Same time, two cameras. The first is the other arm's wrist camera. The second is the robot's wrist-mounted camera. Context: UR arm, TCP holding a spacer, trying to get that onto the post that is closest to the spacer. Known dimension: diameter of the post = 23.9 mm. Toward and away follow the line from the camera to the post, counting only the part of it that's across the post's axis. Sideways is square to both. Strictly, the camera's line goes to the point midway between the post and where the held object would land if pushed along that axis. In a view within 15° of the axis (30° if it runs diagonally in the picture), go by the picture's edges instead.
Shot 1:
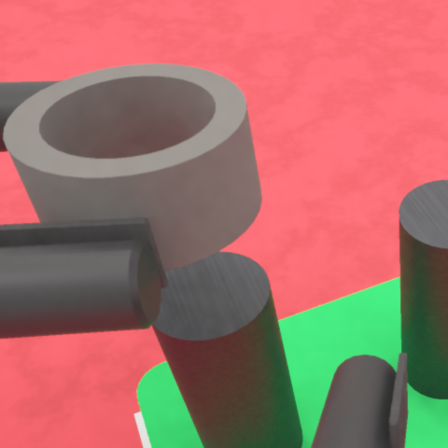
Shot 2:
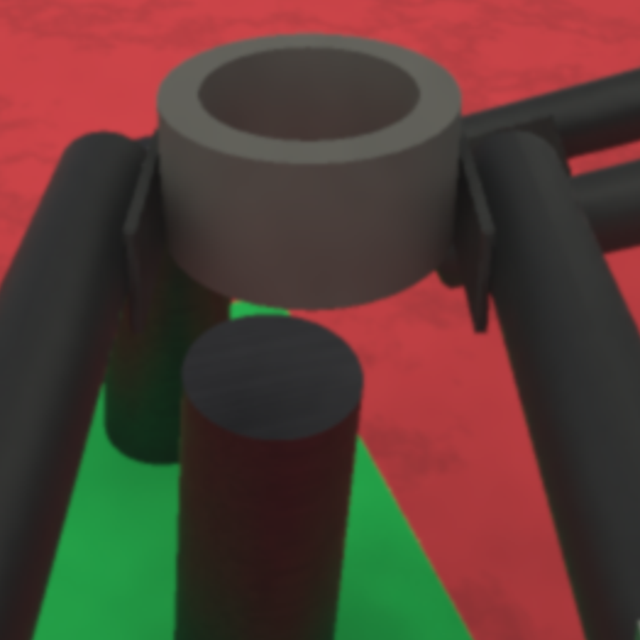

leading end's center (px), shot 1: [158, 207]
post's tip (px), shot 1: [208, 293]
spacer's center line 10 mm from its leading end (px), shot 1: [143, 156]
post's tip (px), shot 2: [273, 371]
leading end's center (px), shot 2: [309, 222]
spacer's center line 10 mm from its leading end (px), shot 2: [309, 148]
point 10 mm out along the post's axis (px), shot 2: [278, 309]
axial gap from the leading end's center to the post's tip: 25 mm
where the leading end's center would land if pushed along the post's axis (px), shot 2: [295, 388]
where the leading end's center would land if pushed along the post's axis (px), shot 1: [192, 305]

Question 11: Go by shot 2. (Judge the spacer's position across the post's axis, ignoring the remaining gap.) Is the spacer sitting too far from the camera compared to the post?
No

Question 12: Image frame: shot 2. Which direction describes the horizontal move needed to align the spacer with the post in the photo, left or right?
Left

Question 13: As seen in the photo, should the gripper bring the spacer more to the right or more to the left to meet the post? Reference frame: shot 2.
It should bring it more to the left.

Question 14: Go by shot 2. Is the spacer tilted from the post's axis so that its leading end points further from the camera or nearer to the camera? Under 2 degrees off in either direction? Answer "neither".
neither

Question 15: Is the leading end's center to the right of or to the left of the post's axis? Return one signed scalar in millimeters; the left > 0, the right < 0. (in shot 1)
4

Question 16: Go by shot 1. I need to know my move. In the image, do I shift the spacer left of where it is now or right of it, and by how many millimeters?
Right of it, 4 mm
